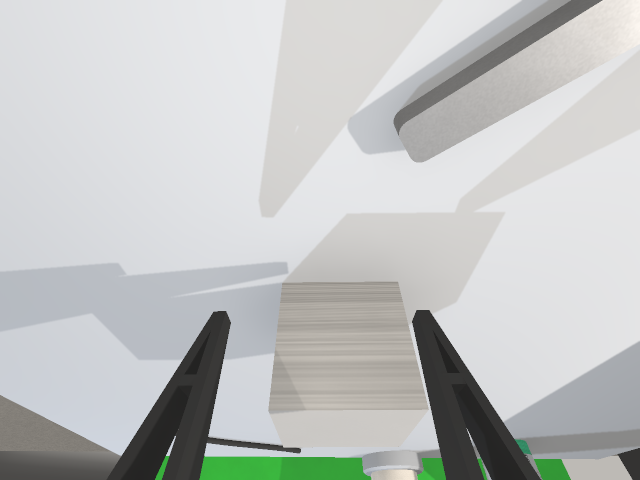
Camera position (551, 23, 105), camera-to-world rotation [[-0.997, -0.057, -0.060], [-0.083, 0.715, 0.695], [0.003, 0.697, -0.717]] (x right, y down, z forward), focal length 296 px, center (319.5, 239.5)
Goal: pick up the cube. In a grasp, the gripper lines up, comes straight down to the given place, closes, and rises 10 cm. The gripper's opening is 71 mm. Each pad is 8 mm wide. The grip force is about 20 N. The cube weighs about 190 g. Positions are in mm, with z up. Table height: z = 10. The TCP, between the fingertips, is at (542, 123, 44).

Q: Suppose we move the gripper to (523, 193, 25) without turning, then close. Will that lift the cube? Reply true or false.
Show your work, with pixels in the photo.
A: Open fingertips: (282, 352) and (401, 352)
Their height above the table: 15 mm
Way in: clear.
The fingers overlap it by 45 mm from their tips.
Width at the pads: 59 mm
Once gripped, the pads press on it head-on.
Weight: about 190 g
Center of mass: (340, 364), 19 mm horizontally from the middle of where it's gripped
The pads can hold that.
Answer: true

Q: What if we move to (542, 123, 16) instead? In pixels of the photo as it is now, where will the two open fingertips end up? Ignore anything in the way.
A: (242, 263) and (400, 261)

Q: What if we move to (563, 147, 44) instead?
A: (185, 344) and (348, 343)
